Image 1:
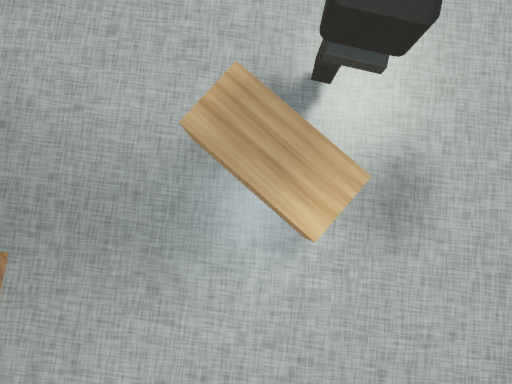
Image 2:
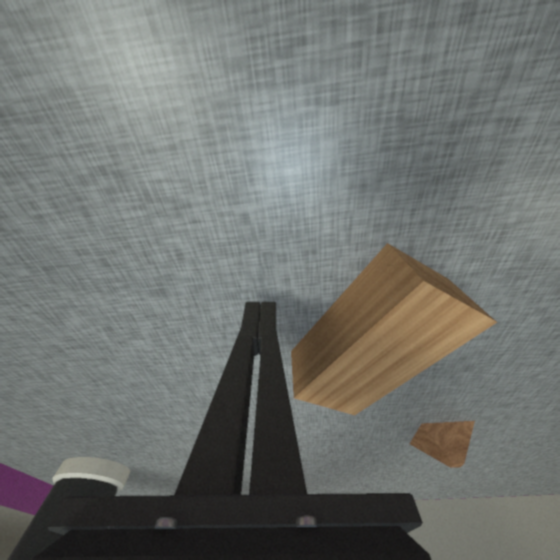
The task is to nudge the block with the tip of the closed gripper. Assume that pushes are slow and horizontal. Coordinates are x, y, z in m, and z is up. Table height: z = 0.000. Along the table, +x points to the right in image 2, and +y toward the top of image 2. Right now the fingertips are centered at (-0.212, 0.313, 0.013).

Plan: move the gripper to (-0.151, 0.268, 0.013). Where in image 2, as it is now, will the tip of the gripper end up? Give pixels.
(348, 355)

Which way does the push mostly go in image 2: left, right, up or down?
right

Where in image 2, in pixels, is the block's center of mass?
(368, 340)

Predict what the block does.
It slides, and turns counterclockwise by about 35° (seen from above).

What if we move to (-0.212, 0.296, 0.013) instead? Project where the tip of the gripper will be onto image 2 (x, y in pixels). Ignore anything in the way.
(262, 328)

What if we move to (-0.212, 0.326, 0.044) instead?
(255, 333)
